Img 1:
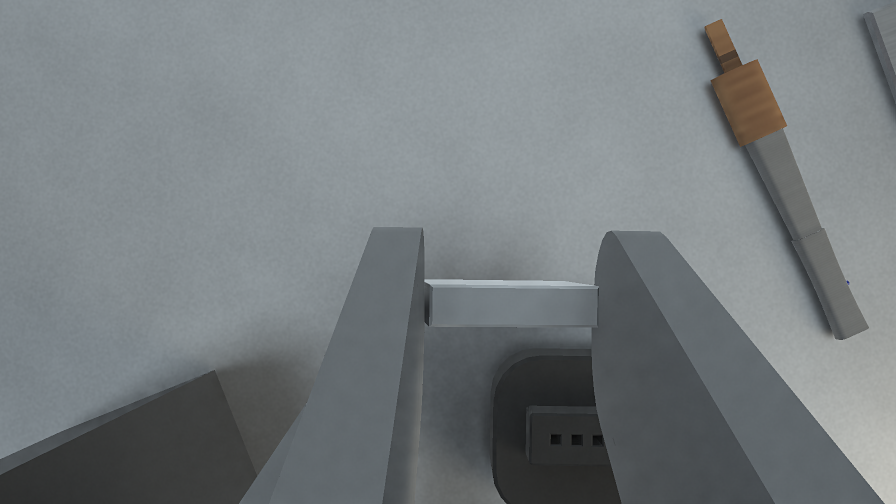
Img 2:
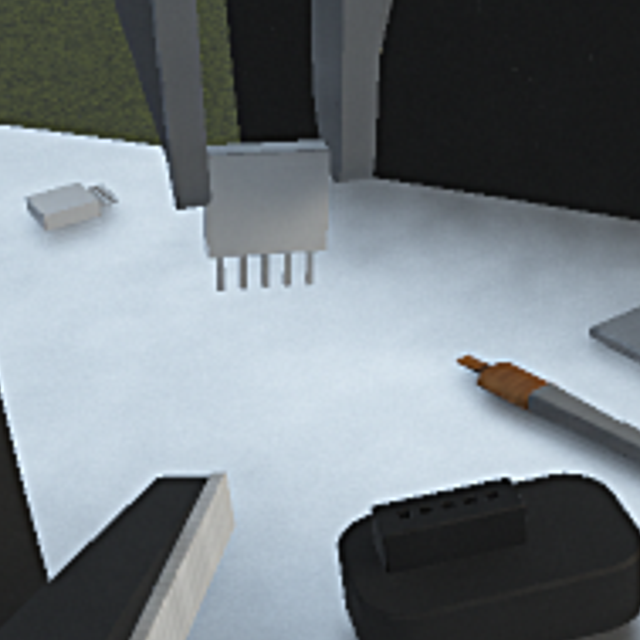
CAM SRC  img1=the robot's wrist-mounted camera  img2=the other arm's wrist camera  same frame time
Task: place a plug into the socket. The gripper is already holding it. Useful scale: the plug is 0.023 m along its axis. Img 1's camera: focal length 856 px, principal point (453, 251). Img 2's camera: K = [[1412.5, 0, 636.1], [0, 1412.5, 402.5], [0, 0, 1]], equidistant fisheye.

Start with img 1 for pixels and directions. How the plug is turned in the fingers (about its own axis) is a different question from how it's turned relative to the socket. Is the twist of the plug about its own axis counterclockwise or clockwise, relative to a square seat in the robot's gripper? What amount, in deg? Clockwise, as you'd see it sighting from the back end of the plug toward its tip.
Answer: 0.0 degrees

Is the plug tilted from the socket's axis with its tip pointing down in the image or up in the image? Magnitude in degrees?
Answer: up, 0.2 degrees

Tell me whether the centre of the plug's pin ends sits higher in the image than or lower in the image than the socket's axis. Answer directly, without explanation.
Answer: higher

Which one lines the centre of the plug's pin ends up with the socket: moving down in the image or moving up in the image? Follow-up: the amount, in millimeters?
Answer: down, 26 mm

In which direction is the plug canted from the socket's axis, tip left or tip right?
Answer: left

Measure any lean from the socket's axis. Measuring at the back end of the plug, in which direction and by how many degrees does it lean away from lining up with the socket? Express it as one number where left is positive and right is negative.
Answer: -6.6°
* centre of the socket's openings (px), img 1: (597, 440)
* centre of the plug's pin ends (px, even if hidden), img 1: (483, 295)
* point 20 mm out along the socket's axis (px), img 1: (620, 471)
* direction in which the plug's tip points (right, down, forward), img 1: [-0.12, 0.00, 0.99]
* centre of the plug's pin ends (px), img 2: (265, 287)
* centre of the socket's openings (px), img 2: (448, 504)
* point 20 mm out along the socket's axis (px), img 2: (439, 391)
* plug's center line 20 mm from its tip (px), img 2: (266, 164)
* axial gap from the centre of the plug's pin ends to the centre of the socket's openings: 29 mm
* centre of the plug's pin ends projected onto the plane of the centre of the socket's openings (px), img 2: (286, 448)
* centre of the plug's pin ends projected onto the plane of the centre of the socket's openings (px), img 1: (477, 286)

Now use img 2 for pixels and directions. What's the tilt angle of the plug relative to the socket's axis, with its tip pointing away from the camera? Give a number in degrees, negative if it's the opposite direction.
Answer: -1.0
